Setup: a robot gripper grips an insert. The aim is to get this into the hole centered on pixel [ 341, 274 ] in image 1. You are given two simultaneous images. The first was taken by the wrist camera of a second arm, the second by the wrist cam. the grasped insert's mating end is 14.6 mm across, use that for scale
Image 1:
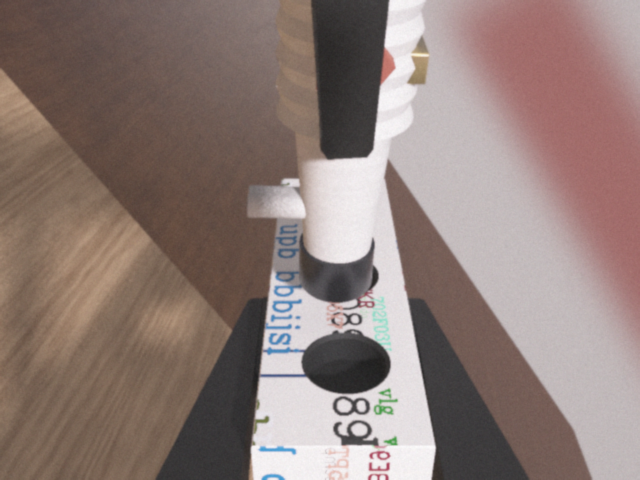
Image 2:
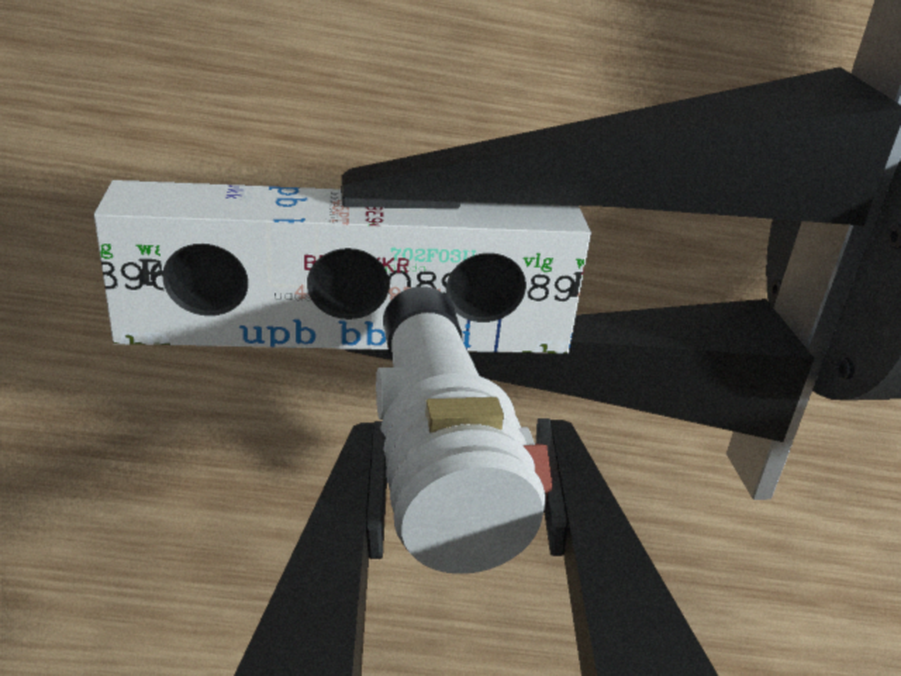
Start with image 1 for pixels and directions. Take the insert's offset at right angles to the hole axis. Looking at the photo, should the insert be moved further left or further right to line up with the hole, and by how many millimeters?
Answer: Further right, 1.4 mm
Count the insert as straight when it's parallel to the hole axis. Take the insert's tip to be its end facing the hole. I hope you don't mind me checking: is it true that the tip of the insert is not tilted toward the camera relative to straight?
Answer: Yes
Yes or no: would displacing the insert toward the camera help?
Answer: No
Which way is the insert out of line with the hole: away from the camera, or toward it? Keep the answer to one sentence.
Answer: It is out of line toward the camera.
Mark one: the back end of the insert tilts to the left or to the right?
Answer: right
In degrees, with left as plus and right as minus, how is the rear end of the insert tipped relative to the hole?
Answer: -2°
